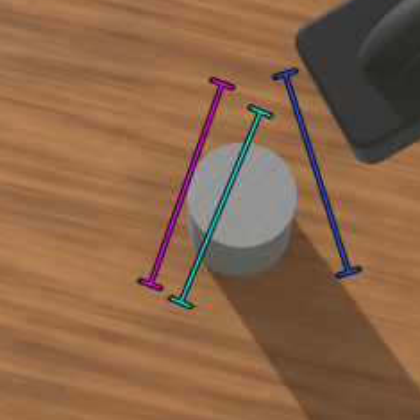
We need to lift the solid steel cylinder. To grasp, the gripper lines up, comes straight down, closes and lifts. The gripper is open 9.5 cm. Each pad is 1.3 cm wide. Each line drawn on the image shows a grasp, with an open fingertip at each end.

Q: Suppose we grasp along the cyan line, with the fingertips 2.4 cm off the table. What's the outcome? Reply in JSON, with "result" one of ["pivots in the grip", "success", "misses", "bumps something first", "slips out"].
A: {"result": "success"}
